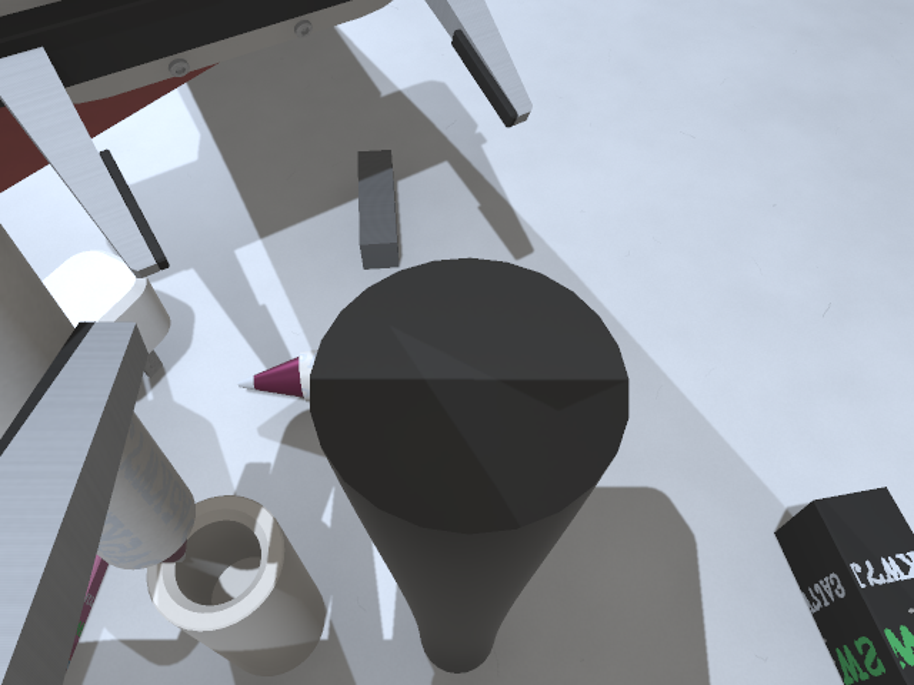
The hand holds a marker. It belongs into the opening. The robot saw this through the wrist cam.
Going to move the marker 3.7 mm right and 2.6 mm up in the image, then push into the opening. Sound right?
No. Tilt the marker's upper end 2° left, pivoting on its lower end. Then make that move, and push it straight in.
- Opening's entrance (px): [215, 558]
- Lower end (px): [180, 558]
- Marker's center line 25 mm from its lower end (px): [137, 512]
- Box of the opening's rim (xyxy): [172, 517, 259, 603]
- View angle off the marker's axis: 25°
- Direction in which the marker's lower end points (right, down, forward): [-0.05, 0.57, 0.82]
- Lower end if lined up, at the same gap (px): [202, 544]
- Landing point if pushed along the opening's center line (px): [195, 571]
